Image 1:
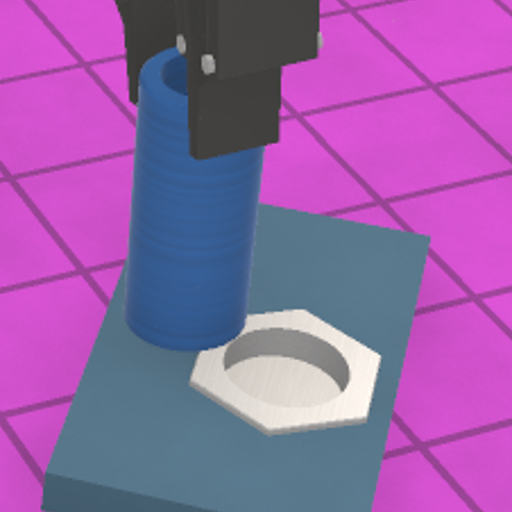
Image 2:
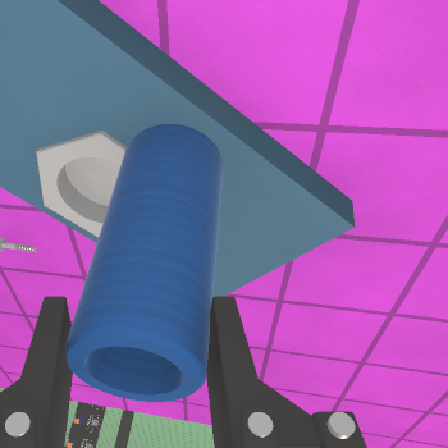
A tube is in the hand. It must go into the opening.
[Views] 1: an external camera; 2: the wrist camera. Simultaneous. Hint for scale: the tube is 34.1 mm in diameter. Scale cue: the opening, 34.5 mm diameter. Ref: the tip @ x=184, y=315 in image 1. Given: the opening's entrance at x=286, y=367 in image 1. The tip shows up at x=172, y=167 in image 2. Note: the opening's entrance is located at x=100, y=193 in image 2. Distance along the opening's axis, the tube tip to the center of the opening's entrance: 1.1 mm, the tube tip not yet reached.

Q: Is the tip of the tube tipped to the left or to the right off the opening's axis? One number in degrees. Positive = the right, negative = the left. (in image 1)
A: 3.2
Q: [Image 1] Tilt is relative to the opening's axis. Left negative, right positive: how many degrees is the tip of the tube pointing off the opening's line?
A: 3.2°
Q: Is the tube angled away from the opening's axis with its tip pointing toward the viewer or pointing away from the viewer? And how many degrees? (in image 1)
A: Toward, 1.0 deg
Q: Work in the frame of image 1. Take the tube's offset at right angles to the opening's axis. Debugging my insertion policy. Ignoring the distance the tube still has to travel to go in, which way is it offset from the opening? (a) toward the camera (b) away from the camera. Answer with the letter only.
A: b
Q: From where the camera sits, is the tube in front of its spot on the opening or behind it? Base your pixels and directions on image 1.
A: behind
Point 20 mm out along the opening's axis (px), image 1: x=298, y=309
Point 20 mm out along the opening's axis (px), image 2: x=85, y=231
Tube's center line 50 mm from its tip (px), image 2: x=150, y=282
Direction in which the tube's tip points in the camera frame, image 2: [0.17, -0.75, 0.64]
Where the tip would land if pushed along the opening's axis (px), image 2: x=173, y=165
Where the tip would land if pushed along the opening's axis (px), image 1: x=184, y=318
